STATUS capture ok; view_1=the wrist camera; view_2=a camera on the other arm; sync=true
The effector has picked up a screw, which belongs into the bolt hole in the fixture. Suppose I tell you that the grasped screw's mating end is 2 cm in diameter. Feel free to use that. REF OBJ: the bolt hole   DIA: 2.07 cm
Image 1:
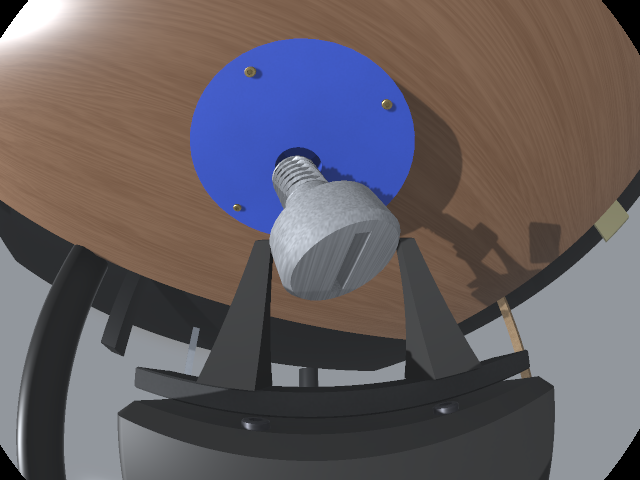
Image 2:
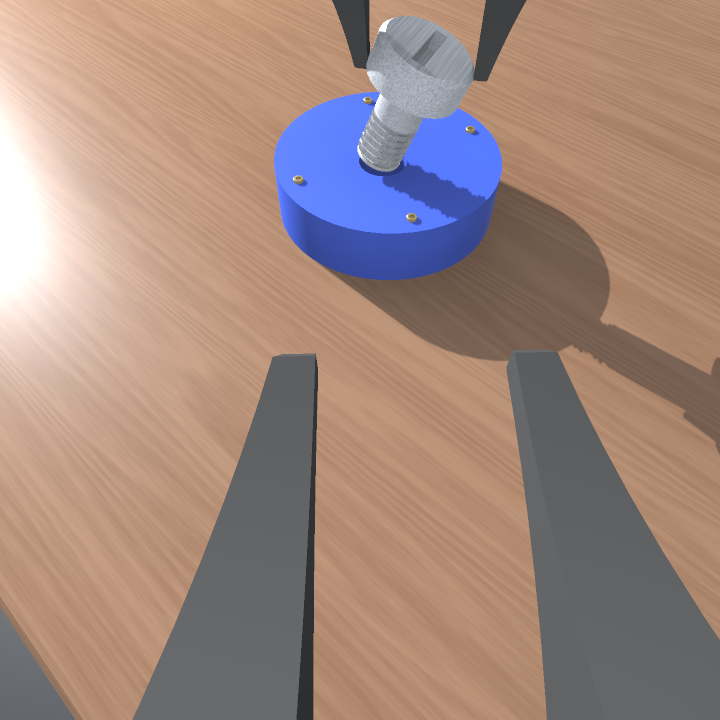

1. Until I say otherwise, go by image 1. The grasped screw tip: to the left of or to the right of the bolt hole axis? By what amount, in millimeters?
1.8 mm left
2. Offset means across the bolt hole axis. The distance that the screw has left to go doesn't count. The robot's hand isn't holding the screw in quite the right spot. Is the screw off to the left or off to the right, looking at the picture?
It's off to the left.
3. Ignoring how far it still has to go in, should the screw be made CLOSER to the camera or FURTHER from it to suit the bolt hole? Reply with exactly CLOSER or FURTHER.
CLOSER
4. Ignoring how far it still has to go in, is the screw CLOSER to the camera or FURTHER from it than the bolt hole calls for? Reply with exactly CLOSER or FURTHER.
FURTHER
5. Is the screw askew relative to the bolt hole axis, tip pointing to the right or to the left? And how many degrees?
20° left
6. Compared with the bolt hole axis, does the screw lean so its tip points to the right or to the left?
left
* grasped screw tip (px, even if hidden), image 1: (293, 175)
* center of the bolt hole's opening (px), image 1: (298, 168)
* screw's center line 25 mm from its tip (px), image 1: (314, 210)
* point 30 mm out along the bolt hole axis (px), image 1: (295, 213)
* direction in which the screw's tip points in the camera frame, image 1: [-0.36, -0.70, 0.62]
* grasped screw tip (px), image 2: (378, 155)
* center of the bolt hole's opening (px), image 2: (382, 161)
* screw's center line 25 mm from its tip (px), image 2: (401, 107)
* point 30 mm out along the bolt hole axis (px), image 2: (385, 95)
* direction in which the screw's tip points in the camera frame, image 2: [-0.34, 0.47, 0.81]
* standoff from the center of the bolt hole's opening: 3.3 mm
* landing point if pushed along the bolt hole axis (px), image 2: (377, 162)
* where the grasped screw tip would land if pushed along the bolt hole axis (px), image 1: (294, 171)
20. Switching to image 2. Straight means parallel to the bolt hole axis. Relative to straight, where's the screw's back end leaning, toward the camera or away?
It's leaning toward the camera.
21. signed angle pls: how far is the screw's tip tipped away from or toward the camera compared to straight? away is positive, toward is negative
+4°
